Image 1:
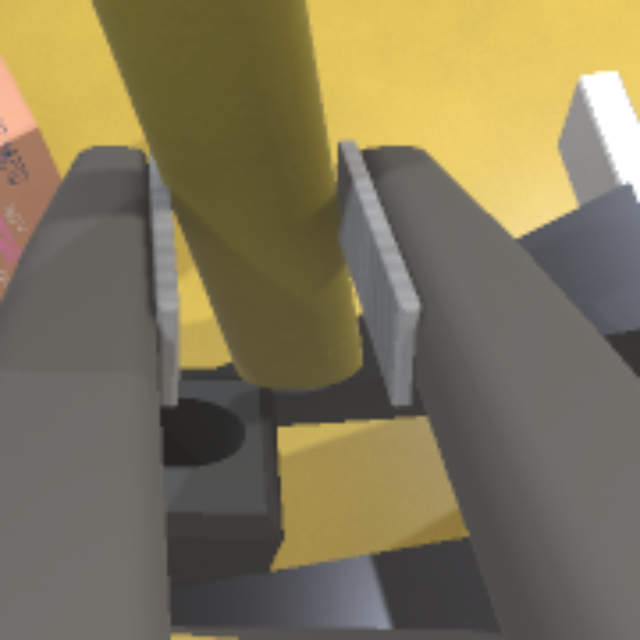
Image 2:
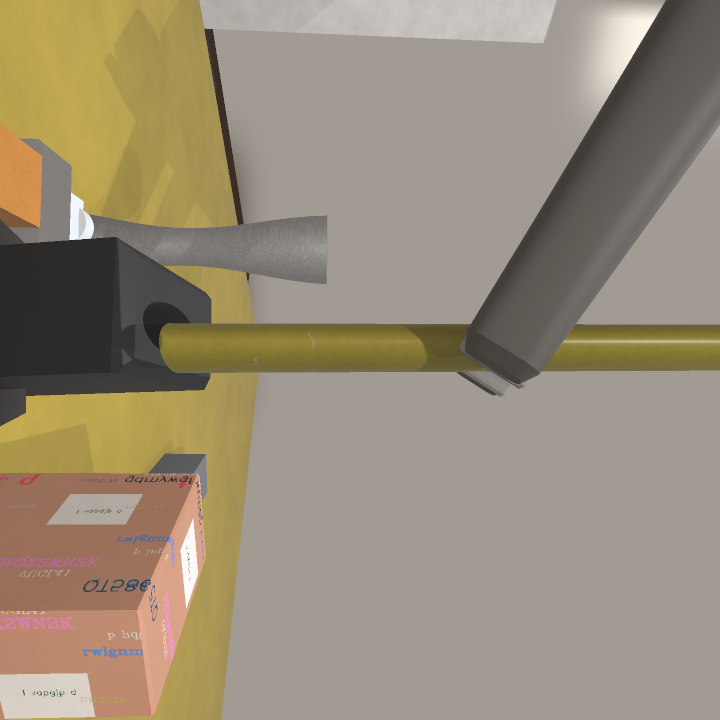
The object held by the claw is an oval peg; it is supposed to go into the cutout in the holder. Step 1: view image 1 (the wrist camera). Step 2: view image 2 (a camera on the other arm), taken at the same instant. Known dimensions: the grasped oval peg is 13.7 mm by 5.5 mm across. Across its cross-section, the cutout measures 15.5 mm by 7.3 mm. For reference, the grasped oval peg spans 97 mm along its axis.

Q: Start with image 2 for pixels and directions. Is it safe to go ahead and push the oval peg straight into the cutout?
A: Not yet. Tilt the oval peg's tail end 3 deg toward the top of the picture and 12 deg to the near side, pivoting on its tip. Shift the oval peg 2.5 mm toward the top of the picture and 13.9 mm to the far side. Then push it straight in.

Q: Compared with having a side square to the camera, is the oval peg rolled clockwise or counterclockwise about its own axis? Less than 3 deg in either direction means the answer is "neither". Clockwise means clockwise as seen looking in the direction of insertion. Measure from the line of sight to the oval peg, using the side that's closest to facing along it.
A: clockwise
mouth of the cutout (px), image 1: (175, 432)
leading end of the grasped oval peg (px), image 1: (299, 362)
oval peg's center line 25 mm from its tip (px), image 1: (273, 271)
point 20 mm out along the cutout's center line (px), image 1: (182, 371)
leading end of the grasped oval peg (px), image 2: (175, 348)
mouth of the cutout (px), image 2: (170, 329)
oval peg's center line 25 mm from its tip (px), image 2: (387, 348)
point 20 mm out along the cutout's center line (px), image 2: (306, 322)
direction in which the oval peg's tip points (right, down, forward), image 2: [-1.00, 0.00, -0.08]
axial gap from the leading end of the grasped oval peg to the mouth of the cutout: 7.3 mm
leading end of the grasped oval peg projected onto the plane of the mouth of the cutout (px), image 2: (117, 351)
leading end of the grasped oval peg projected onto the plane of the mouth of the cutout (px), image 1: (291, 384)

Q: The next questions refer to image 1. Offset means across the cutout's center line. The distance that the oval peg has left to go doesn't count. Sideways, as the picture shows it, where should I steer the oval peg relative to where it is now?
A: Further left

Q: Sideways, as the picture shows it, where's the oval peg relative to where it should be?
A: Too far right
